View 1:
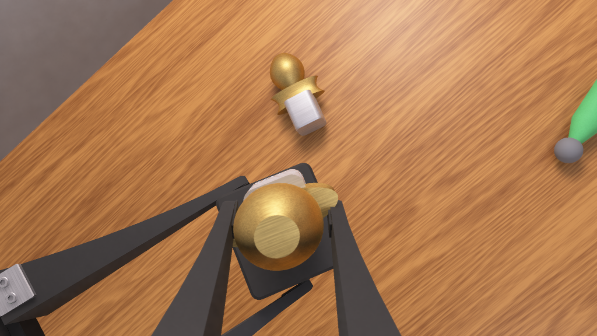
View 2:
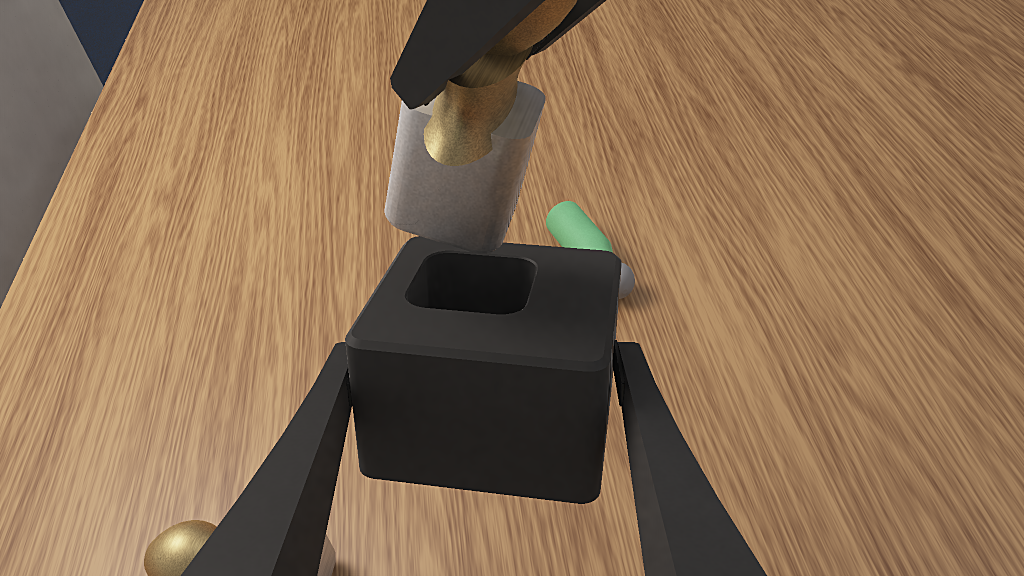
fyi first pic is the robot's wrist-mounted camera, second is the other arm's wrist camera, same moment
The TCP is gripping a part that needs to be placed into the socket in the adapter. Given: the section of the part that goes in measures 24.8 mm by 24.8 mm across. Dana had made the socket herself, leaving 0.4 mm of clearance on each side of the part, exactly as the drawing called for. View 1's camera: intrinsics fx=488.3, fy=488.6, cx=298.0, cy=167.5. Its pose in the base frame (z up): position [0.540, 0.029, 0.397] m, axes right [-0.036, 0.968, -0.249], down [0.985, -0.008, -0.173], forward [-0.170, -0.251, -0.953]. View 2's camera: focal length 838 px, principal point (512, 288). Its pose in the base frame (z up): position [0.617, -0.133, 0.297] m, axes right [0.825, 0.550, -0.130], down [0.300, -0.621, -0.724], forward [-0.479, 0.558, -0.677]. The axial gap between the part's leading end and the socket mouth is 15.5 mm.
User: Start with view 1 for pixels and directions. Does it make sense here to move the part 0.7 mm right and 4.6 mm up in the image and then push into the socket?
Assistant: Not yet. That move goes the wrong way. Tilt the part's tail end 16° up in the image, pivoting on its tip. Move the part 0.7 mm right and 4.6 mm down in the image. Then guide it straight in.
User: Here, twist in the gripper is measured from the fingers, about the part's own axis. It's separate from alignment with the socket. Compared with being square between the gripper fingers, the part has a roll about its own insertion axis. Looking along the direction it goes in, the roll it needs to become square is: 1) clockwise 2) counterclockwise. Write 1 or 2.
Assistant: 1
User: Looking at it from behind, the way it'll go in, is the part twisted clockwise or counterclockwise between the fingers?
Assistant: counterclockwise
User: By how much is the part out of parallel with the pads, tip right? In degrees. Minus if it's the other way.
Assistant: 0
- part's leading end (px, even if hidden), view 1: (283, 201)
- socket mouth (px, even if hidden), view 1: (284, 215)
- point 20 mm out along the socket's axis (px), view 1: (284, 211)
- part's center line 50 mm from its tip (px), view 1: (279, 223)
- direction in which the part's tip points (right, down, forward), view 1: [0.00, -0.08, 1.00]
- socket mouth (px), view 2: (473, 280)
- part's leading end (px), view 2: (452, 211)
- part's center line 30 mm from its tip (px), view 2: (480, 81)
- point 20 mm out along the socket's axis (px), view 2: (471, 195)
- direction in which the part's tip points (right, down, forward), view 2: [-0.22, 0.76, 0.61]
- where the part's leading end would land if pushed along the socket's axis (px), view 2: (454, 276)
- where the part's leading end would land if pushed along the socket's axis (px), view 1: (283, 205)
